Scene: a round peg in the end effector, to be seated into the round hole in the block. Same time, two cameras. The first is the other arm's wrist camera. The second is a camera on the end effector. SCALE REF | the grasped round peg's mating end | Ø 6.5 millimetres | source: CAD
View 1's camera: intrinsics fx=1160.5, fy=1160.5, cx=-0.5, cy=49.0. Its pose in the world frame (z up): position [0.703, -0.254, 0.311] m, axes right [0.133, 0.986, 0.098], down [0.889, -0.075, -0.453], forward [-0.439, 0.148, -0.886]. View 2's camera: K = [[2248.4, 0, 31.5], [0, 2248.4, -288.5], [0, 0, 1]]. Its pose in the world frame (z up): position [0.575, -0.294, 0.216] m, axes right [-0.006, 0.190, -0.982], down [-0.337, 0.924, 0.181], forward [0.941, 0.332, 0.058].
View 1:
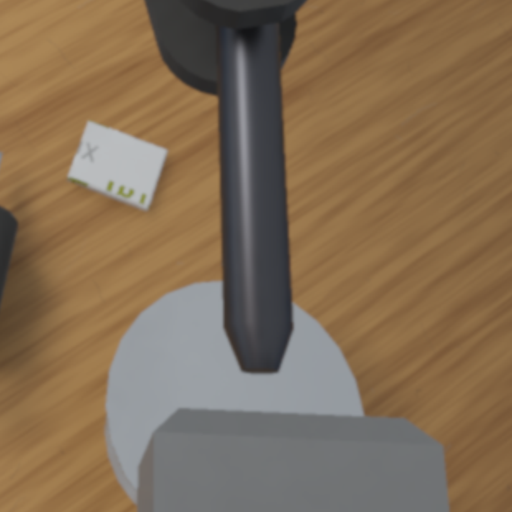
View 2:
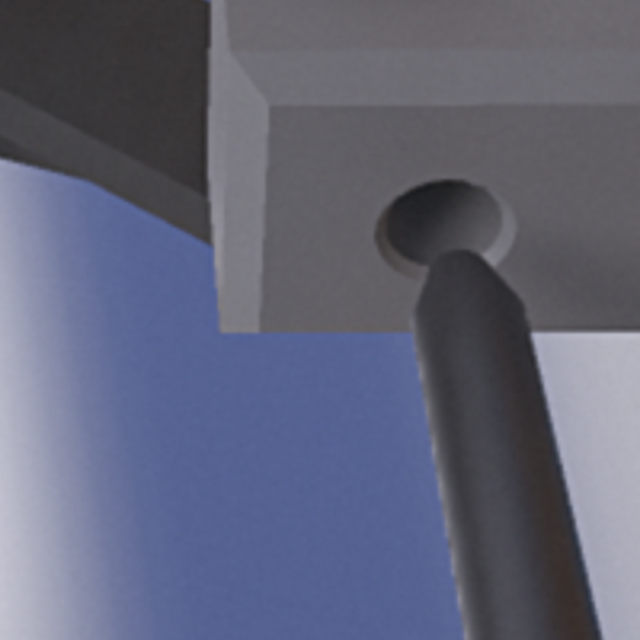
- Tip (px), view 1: (259,371)
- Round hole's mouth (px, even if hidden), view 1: (280,428)
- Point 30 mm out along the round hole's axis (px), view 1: (267,117)
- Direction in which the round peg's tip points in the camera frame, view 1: [-0.05, 0.91, -0.41]
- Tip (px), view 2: (459,271)
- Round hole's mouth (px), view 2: (445,232)
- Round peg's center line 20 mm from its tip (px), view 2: (518,563)
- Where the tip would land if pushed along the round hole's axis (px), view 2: (446,211)
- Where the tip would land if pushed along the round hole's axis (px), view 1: (261,427)
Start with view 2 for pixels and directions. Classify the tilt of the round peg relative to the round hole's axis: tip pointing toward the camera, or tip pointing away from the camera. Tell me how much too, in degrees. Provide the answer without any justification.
0.0°
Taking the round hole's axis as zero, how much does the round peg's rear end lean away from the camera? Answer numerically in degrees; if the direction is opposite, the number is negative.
0.0
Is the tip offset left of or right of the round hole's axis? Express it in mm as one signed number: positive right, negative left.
0.3
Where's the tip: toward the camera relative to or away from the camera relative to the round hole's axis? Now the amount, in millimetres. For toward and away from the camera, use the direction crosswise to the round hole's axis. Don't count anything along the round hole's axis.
Toward, 1.6 mm
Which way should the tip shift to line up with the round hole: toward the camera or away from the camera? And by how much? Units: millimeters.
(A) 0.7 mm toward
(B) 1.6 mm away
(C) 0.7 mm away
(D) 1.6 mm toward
B
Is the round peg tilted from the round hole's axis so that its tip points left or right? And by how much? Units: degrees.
0.0°
